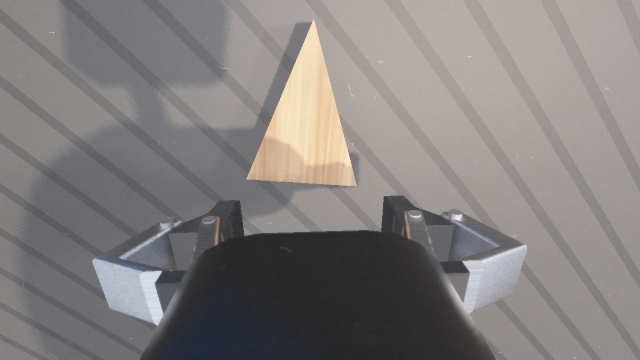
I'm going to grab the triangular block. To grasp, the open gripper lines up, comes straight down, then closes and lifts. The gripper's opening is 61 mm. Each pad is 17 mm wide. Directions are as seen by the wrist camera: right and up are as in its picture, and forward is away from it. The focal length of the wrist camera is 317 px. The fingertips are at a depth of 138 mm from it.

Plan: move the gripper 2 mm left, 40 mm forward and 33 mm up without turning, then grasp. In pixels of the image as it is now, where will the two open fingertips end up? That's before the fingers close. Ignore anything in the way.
(255, 151) and (364, 148)

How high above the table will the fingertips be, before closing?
14 mm

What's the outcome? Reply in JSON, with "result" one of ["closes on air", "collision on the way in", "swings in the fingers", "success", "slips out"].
{"result": "collision on the way in"}

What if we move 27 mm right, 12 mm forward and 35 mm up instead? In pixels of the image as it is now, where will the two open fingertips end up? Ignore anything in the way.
(305, 140) and (433, 137)

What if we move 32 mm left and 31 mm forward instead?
(196, 210) and (311, 207)
